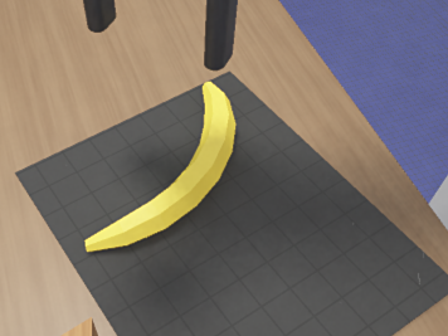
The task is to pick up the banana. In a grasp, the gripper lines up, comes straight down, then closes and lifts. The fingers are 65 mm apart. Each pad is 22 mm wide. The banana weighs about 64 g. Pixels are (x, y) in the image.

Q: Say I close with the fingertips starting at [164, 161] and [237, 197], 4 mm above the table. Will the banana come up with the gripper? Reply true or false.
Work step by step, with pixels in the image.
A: Way in: clear.
The fingers overlap it by 18 mm from their tips.
Width at the pads: 26 mm
Once gripped, the pads press on it about 5° from head-on.
Weight: about 64 g
Center of mass: [190, 168], 10 mm horizontally from the middle of where it's gripped
The pads can hold that.
Answer: true
